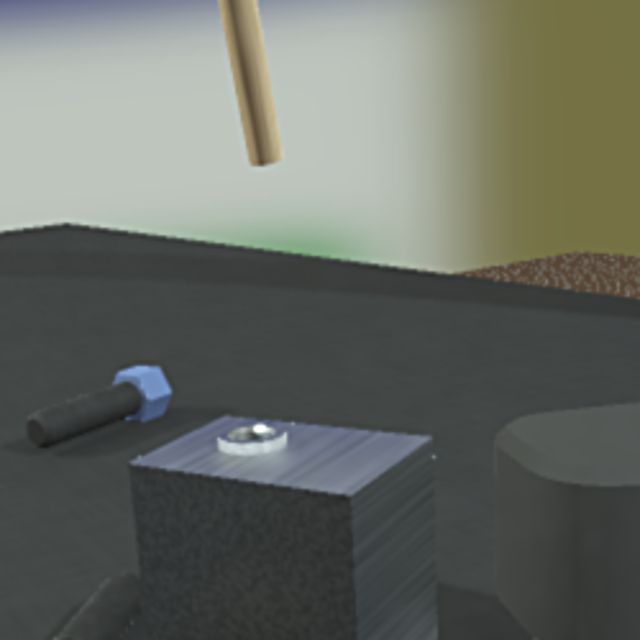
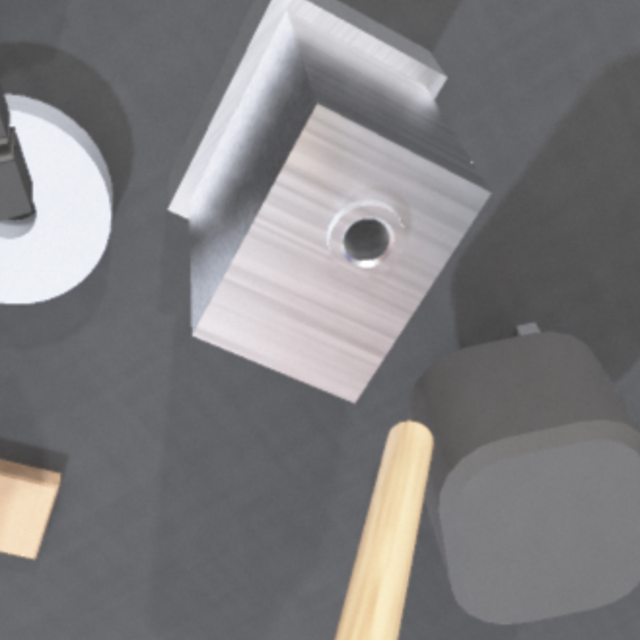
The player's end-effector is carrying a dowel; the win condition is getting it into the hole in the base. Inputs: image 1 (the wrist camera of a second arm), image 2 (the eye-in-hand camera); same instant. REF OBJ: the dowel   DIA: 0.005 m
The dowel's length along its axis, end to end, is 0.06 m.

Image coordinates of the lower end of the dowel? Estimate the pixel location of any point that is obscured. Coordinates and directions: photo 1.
(266, 159)

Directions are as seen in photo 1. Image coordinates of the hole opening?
(251, 433)

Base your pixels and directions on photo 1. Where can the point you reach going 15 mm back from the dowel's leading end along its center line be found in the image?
(247, 53)

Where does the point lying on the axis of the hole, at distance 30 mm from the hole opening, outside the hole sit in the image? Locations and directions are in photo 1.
(237, 238)

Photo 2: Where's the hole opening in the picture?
(367, 241)

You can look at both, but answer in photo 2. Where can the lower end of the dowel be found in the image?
(410, 441)

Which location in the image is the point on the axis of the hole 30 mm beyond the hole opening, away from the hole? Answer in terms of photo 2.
(404, 351)

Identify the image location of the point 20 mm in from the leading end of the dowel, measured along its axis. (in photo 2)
(387, 543)

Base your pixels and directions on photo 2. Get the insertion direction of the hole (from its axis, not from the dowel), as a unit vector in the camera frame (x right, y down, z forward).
[-0.08, -0.56, 0.82]

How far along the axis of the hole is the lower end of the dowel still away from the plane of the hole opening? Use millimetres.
40.8 mm

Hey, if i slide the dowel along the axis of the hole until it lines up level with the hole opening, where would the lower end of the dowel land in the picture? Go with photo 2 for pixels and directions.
(359, 275)

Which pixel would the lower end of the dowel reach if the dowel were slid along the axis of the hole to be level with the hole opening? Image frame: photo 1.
(284, 433)

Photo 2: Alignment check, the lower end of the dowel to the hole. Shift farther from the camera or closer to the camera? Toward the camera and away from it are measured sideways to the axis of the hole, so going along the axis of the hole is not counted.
closer

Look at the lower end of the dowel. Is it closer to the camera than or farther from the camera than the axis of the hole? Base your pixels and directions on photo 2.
farther

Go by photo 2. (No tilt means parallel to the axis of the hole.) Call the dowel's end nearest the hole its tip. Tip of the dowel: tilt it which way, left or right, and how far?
14° to the left

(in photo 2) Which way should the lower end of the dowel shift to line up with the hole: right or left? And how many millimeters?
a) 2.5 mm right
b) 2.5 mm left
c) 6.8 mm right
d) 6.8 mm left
a

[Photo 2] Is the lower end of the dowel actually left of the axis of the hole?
yes

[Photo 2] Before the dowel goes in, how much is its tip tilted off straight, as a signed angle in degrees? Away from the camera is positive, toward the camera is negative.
+11°

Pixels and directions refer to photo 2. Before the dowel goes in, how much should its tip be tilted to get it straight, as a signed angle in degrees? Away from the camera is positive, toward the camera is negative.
-11°
